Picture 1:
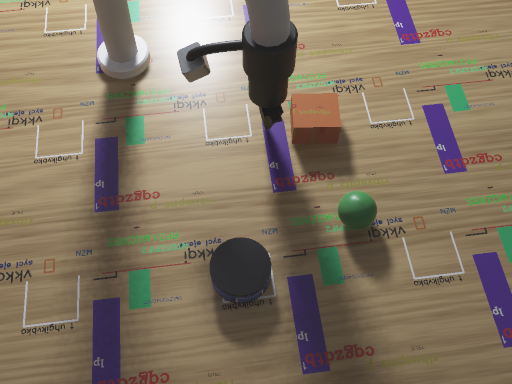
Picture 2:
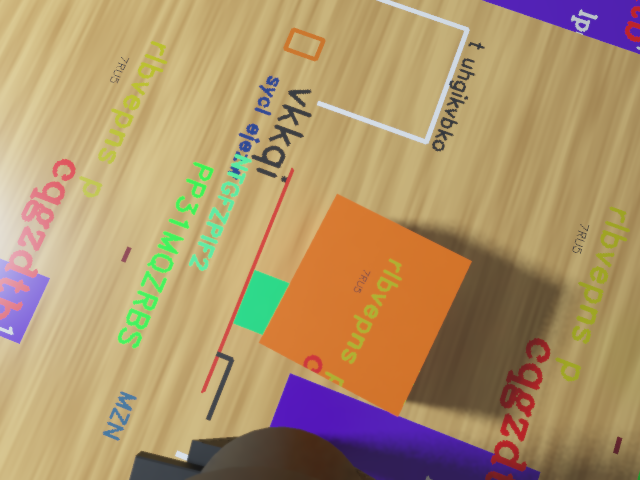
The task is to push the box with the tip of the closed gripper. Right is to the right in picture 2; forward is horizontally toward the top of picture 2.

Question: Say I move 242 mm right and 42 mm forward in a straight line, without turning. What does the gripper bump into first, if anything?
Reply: The box
